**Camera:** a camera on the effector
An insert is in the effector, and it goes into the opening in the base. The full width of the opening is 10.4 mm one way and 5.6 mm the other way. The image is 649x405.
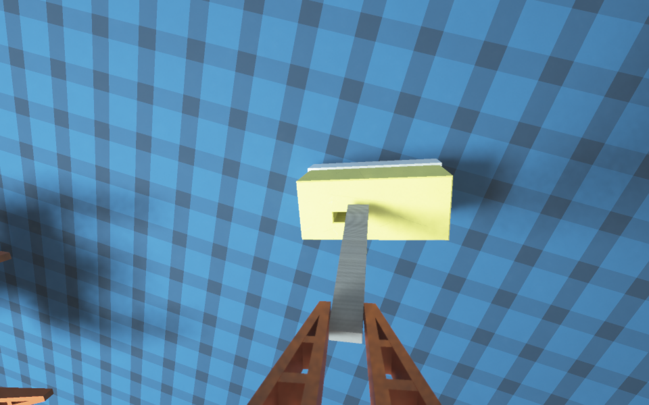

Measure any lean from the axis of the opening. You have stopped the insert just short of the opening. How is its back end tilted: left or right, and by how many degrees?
Right, 4°
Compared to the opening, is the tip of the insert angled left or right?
Left.
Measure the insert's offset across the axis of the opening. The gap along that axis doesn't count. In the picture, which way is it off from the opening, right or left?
right
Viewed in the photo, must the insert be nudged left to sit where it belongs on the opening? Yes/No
Yes
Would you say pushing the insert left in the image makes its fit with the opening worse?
No
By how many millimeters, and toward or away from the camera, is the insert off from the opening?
7 mm toward the camera.
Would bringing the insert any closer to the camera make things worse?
Yes
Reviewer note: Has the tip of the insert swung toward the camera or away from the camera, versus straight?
The tip has swung 17° toward the camera.
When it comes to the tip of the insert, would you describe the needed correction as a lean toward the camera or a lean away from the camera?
Away
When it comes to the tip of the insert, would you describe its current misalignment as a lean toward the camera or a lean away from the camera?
Toward
